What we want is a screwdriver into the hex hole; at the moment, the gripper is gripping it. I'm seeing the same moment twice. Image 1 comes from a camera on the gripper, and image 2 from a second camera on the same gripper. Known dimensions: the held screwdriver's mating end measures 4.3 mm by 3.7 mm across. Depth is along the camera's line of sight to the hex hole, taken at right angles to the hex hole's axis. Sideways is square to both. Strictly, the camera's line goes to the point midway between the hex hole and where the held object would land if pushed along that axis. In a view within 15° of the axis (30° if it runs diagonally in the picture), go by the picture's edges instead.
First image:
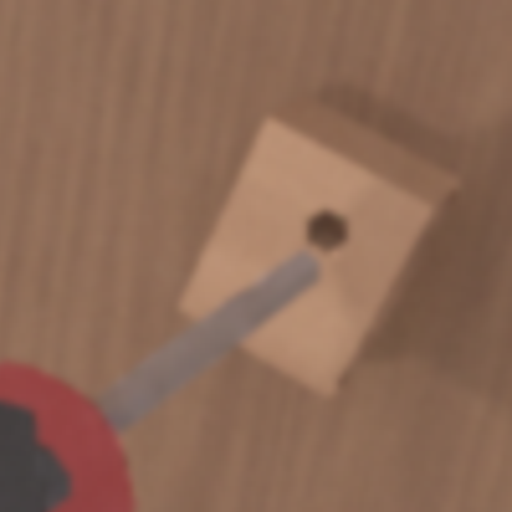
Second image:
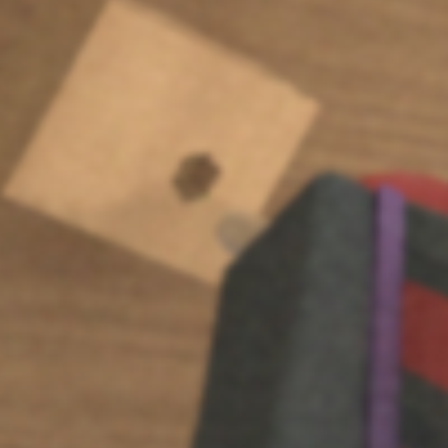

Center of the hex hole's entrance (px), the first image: [326, 232]
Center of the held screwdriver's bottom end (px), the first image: [306, 266]
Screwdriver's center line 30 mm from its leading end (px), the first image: [129, 399]
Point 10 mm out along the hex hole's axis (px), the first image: [295, 258]
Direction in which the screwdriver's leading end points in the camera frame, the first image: [0.68, -0.50, 0.54]
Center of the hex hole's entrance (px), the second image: [197, 177]
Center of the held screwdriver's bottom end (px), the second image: [235, 230]
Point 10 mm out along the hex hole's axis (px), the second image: [242, 215]
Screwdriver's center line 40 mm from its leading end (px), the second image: [383, 302]
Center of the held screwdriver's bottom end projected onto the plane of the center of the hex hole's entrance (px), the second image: [189, 190]
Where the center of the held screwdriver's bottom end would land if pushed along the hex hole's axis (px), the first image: [338, 239]

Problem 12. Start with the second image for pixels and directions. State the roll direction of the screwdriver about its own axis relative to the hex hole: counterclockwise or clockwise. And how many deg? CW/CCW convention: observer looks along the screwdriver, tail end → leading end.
Unclear from this view: somewhere between 16 deg clockwise and 13 deg counterclockwise. A closer look or another angle would help.

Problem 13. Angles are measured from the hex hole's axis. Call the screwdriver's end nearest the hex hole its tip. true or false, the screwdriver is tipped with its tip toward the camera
false

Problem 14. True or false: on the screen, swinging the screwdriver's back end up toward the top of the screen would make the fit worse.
True

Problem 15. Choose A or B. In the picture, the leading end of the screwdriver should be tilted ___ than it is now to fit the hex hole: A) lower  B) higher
B
